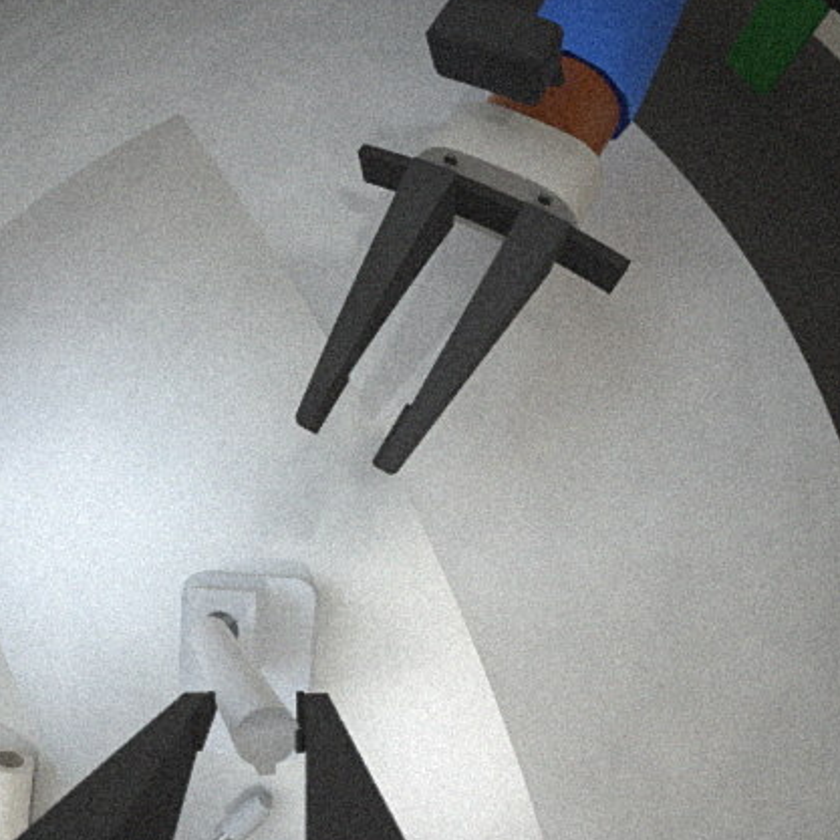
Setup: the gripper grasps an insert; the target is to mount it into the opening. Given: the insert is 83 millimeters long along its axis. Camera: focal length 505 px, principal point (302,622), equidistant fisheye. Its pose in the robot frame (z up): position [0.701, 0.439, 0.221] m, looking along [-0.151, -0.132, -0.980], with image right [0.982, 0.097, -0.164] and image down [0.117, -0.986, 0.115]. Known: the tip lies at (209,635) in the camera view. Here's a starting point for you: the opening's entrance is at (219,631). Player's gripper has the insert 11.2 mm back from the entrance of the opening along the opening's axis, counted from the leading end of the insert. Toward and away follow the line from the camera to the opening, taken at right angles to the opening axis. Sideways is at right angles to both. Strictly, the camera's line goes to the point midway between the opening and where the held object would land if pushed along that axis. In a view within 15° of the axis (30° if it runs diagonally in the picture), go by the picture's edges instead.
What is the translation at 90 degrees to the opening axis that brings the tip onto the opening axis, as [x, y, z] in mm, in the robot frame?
[-0.1, 0.0, 0.0]
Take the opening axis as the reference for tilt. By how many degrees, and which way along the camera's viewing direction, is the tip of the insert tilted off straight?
23.5° away from the camera
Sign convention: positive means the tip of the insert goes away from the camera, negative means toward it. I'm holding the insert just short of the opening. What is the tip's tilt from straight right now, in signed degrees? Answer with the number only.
23.5
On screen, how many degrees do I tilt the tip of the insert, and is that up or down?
17.1°, down
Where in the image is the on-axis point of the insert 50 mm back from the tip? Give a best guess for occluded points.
(236,683)
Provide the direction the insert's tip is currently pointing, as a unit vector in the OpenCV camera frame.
[-0.31, -0.24, 0.92]
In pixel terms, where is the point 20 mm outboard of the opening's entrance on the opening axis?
(200,639)
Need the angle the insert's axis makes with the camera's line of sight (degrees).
17.3°
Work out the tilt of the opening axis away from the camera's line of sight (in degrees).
20.3°
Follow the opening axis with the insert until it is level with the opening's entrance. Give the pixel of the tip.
(219,631)
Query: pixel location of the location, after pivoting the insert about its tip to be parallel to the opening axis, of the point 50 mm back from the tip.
(148,661)
